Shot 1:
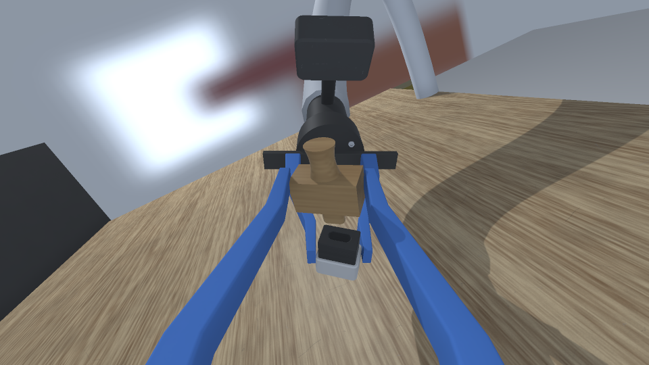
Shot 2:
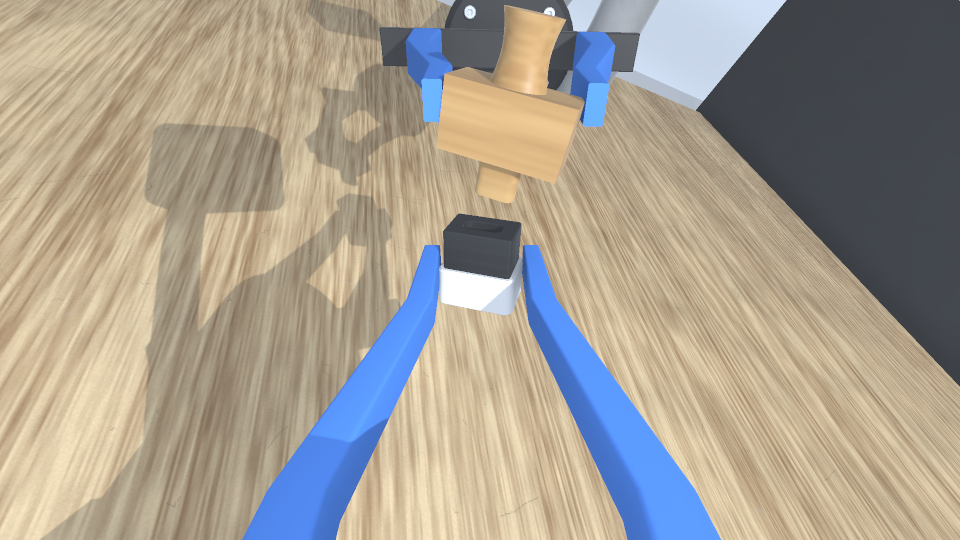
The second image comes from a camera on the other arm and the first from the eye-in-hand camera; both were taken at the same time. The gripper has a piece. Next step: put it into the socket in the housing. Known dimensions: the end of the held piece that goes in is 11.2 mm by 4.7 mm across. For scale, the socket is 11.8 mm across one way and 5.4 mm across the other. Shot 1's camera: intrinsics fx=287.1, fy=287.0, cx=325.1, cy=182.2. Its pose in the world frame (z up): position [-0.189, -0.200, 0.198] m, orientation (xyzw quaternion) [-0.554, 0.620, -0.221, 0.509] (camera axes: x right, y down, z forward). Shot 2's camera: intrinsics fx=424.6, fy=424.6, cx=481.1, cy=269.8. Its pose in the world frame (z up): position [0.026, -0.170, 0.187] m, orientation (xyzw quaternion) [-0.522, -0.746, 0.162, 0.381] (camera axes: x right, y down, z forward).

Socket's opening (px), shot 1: (339, 236)
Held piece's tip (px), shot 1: (334, 220)
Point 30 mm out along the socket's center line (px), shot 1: (341, 192)
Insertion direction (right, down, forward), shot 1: [0.01, 0.78, 0.62]
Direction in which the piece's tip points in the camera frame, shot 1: [0.17, 0.80, 0.57]
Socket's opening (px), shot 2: (483, 226)
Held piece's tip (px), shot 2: (493, 195)
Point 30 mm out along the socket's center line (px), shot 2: (487, 116)
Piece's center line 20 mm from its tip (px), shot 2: (510, 121)
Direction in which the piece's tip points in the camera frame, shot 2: [-0.19, 0.81, 0.56]
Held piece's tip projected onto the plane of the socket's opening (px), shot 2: (492, 229)
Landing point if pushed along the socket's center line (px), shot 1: (334, 234)
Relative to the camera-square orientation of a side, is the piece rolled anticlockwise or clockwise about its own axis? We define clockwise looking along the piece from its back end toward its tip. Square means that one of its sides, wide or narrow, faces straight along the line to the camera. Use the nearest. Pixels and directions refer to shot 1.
Clockwise
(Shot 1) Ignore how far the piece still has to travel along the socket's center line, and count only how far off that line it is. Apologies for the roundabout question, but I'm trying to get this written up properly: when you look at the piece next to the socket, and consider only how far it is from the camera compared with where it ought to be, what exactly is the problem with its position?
It's too far from the camera
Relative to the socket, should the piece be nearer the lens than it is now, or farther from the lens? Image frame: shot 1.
Nearer
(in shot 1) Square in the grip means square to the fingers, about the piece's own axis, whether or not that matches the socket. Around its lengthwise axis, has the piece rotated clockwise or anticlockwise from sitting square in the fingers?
Clockwise
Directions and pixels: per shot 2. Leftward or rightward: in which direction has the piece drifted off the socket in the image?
Rightward
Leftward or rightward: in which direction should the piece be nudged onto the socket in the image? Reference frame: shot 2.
Leftward
